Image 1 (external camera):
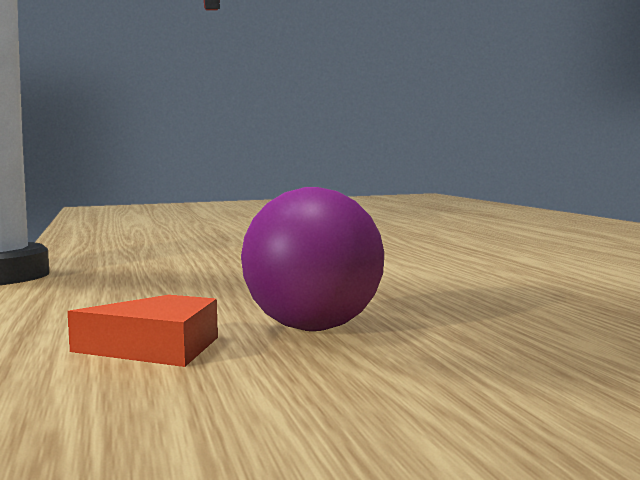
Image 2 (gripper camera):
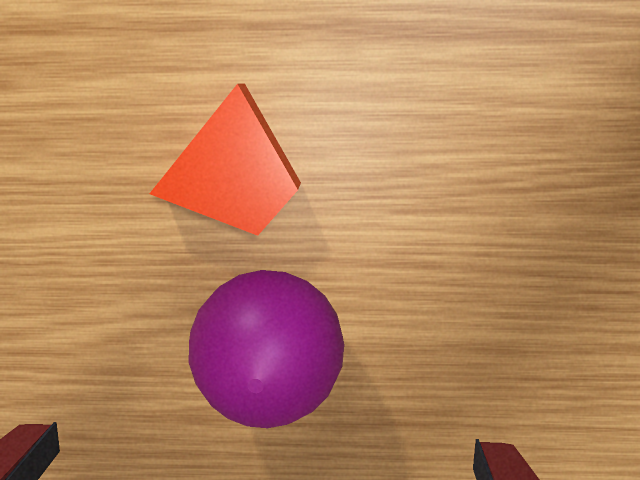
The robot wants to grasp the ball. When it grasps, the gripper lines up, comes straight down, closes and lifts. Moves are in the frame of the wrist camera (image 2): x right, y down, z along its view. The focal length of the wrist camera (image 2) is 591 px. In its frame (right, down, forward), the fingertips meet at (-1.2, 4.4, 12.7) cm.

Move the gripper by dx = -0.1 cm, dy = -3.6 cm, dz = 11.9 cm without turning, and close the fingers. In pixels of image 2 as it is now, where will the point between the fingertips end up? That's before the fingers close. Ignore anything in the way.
(287, 259)

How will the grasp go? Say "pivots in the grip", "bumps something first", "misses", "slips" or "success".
misses

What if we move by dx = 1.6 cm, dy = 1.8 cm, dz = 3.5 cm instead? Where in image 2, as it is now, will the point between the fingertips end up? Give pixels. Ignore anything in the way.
(332, 465)

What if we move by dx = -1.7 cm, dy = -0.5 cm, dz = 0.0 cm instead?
(184, 419)
